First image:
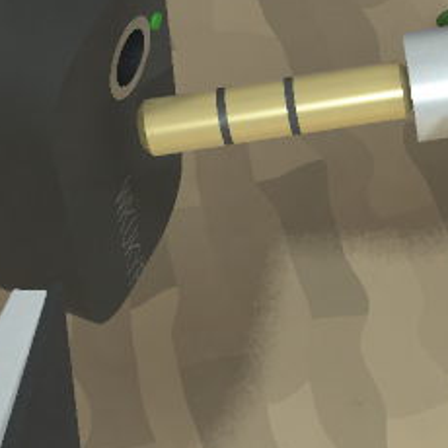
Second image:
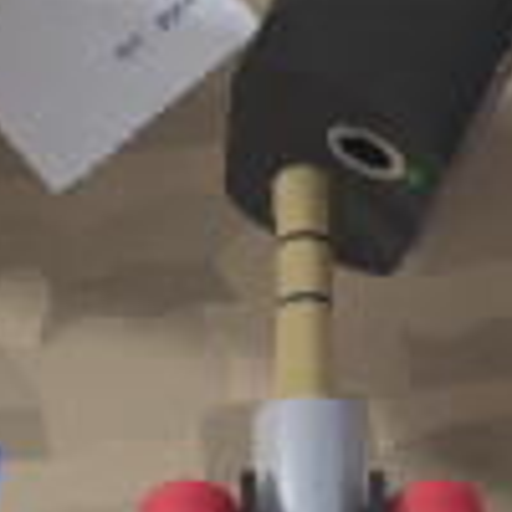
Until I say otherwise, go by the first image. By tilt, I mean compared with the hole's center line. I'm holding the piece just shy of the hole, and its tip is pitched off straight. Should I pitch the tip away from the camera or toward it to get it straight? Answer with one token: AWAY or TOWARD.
AWAY

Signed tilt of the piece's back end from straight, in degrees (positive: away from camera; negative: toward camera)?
+9°

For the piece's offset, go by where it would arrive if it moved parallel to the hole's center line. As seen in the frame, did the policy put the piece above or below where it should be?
Below

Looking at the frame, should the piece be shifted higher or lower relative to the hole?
Higher

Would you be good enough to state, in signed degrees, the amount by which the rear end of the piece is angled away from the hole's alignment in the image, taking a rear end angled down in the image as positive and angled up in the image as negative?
-26°

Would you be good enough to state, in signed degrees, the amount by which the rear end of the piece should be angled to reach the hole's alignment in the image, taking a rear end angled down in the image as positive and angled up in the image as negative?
+26°
